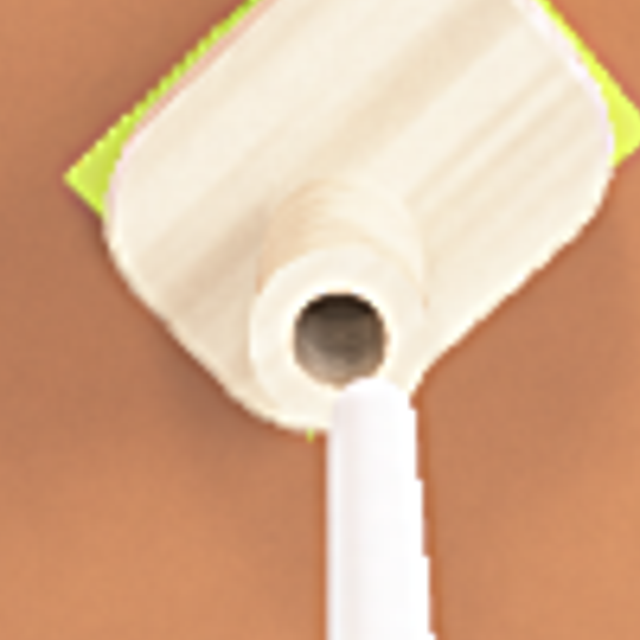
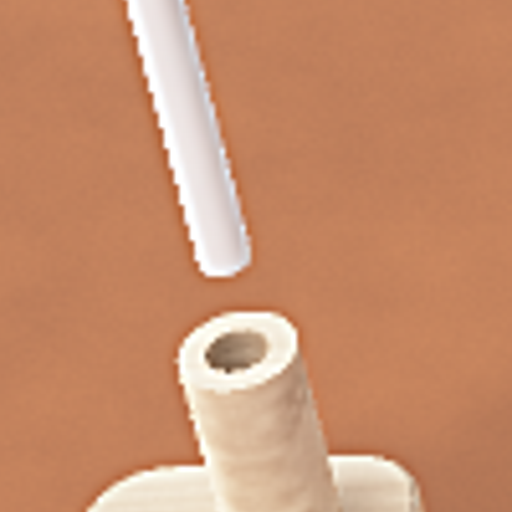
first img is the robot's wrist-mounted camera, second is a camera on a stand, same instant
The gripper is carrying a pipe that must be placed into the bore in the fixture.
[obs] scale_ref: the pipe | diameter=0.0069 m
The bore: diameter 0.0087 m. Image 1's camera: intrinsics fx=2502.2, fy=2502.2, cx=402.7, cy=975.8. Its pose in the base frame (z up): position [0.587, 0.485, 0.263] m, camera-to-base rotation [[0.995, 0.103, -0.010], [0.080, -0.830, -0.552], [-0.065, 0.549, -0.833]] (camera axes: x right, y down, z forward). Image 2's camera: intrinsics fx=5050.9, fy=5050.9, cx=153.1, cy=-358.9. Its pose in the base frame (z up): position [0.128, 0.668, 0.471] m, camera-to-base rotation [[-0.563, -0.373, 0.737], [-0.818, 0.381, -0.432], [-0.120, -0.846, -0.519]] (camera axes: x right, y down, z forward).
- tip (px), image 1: (371, 419)
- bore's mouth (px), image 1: (339, 340)
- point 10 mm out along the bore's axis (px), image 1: (337, 372)
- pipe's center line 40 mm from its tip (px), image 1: (378, 592)
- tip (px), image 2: (225, 259)
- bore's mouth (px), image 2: (237, 350)
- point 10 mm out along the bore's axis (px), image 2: (221, 291)
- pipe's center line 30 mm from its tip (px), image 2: (175, 73)
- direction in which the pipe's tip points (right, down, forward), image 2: [0.22, 0.85, 0.48]
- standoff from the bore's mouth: 11.6 mm
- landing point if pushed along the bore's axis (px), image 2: (244, 327)
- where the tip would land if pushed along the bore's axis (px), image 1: (371, 380)
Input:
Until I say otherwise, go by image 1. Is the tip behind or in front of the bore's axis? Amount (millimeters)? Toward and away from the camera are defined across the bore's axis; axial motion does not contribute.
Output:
behind, 3.5 mm
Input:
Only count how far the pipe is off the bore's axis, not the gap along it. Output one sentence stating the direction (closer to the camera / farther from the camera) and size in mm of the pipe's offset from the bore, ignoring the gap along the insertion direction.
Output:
The pipe is 3.5 mm farther from the camera.
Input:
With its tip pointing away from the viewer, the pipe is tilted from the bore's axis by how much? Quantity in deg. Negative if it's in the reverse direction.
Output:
0
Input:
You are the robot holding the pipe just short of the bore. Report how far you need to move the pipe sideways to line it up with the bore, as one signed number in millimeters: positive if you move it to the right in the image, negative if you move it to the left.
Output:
-2.9 mm
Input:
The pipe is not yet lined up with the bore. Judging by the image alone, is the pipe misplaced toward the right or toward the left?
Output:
Toward the right
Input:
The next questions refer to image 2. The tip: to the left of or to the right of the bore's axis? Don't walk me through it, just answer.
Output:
right
